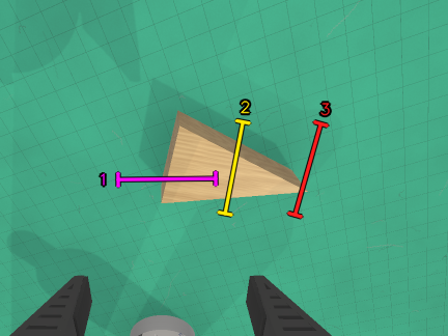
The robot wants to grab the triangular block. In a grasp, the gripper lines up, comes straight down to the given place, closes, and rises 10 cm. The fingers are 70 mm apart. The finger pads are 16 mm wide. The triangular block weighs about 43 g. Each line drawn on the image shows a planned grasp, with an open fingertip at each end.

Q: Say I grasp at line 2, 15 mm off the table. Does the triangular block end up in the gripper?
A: Yes.
